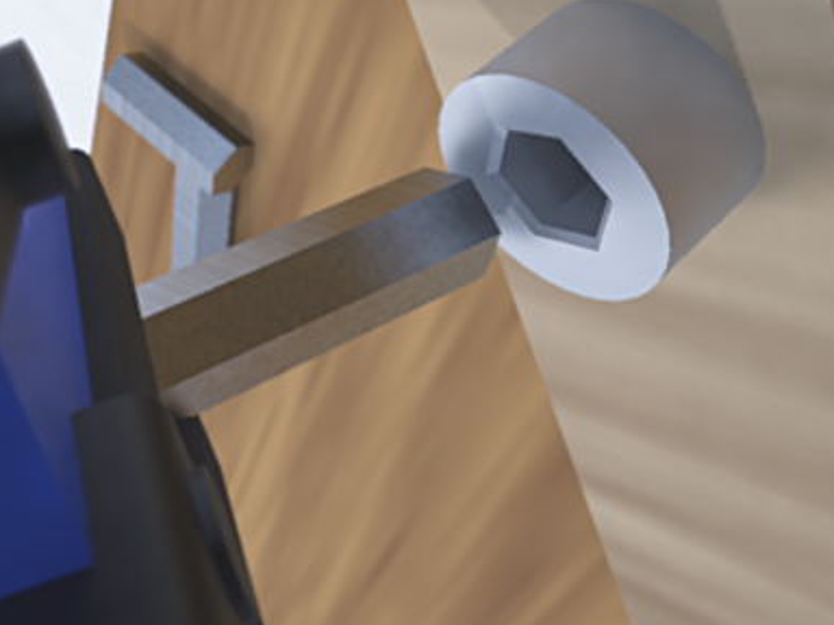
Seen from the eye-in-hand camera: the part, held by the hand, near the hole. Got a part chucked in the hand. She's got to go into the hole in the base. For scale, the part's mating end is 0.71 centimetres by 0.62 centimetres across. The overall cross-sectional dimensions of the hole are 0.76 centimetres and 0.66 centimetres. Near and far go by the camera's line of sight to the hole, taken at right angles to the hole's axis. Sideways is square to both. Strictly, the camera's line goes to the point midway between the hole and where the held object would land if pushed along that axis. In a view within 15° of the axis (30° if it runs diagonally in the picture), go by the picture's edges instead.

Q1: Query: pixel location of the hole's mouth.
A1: [546, 187]

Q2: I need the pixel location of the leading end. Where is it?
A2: [459, 218]

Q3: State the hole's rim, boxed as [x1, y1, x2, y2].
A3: [494, 134, 601, 241]

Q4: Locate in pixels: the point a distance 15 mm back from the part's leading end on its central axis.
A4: [273, 301]

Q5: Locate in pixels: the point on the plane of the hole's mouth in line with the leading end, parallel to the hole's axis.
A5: [479, 201]

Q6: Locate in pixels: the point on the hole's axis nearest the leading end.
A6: [524, 205]

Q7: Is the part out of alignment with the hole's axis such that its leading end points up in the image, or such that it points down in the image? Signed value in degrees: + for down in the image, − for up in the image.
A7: 10.9

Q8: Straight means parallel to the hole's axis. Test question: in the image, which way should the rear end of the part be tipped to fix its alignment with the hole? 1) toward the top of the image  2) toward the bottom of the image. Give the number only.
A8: 2

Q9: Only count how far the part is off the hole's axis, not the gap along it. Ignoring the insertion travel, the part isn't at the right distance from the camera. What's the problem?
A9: It's too far from the camera.

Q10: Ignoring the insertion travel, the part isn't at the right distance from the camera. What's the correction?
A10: Bring it closer to the camera.
